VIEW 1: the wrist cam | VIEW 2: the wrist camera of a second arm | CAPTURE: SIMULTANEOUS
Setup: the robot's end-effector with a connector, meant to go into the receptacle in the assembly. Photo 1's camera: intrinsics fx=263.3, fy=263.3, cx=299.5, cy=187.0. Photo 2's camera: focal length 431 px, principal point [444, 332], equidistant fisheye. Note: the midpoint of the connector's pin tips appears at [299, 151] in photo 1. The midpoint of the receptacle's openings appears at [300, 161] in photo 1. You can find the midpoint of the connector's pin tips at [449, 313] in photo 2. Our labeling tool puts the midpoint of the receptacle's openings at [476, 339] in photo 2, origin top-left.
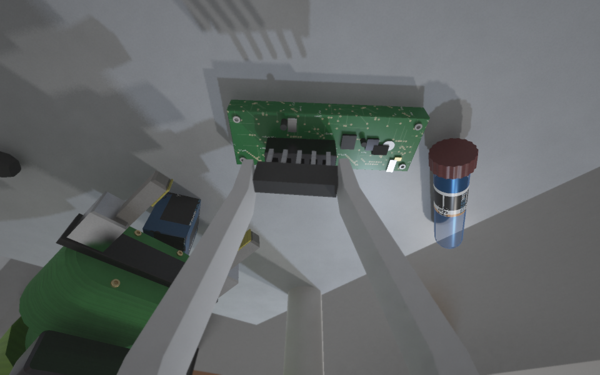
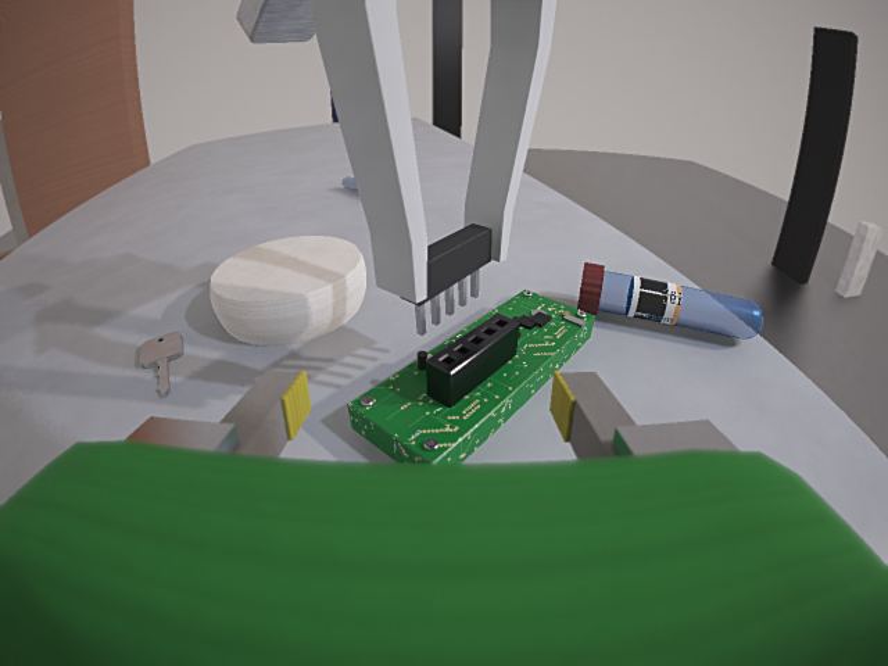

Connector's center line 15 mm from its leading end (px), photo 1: [297, 169]
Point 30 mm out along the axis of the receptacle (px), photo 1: [298, 197]
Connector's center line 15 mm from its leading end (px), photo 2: [448, 278]
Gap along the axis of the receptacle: 7 mm
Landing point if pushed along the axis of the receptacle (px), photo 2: [449, 328]
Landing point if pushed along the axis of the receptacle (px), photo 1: [300, 144]
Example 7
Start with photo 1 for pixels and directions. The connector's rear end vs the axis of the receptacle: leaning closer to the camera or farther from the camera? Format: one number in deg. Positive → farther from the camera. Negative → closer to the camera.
0.3
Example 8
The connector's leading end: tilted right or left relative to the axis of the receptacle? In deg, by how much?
3.2 degrees right
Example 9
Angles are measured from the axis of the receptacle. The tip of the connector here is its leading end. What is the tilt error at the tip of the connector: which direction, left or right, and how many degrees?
Right, 3.2°
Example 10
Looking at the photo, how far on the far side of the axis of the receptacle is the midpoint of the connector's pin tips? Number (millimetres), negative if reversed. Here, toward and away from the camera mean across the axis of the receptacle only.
-13
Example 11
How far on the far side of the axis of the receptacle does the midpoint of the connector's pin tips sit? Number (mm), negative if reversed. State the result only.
-13
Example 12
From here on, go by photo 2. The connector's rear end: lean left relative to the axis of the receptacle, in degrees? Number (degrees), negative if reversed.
1.8
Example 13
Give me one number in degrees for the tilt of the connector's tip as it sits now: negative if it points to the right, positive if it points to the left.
-1.8°
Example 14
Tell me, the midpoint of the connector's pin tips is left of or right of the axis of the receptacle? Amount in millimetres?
10 mm left
